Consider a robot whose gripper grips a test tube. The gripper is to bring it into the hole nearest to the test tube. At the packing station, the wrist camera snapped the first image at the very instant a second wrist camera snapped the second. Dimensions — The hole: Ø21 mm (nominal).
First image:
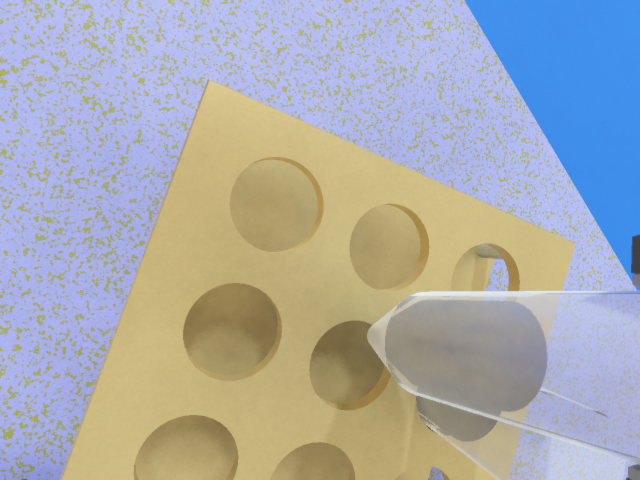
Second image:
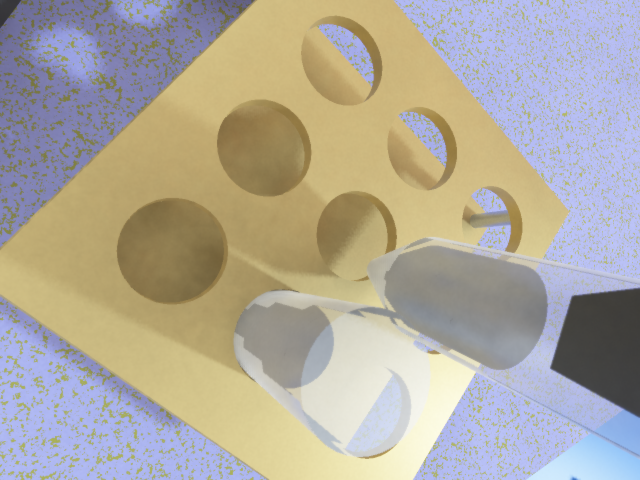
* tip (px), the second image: (375, 269)
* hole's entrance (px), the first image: (352, 365)
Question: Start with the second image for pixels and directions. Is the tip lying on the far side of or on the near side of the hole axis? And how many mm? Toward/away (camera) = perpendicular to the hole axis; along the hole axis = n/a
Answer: far side, 4 mm
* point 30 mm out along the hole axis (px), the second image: (440, 227)
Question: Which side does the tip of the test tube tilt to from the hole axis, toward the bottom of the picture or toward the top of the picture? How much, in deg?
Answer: up, 11°
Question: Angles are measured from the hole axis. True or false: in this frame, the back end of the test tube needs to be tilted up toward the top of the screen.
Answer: True
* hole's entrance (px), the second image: (358, 236)
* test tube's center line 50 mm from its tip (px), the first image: (576, 365)
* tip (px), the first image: (376, 335)
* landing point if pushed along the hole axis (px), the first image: (375, 335)
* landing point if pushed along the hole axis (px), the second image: (374, 269)
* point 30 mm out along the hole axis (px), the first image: (418, 414)
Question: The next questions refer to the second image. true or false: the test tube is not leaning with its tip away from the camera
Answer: true
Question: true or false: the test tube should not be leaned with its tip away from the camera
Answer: false
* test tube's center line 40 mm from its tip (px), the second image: (517, 320)
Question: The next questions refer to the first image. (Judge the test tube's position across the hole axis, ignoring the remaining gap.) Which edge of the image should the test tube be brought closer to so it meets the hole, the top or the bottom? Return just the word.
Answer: bottom
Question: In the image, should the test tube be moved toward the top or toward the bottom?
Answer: Bottom
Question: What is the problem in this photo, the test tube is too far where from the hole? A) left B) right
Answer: B
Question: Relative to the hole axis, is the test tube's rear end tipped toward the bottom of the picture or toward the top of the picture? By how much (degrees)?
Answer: up, 7°
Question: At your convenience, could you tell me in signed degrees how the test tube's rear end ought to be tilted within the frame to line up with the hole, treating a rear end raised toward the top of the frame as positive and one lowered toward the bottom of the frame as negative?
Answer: -7°
